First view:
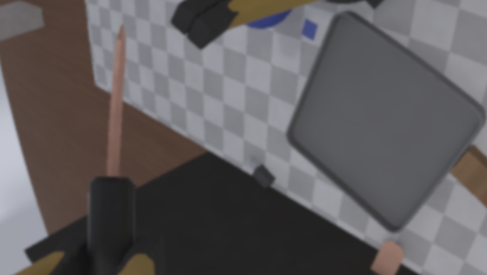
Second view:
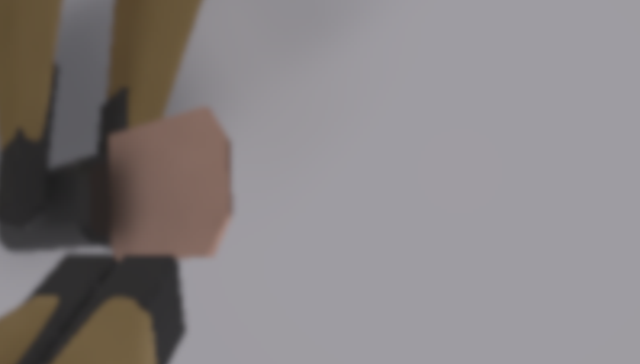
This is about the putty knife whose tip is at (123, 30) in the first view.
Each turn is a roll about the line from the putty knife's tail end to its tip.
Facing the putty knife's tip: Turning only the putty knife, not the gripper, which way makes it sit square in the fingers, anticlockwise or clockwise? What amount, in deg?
clockwise, 13°

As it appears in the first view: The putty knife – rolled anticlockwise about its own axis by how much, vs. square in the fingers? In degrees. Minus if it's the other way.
-13

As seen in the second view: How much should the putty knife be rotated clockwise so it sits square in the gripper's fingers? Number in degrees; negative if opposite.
13

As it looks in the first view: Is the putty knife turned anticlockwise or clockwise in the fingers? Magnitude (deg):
clockwise, 13°
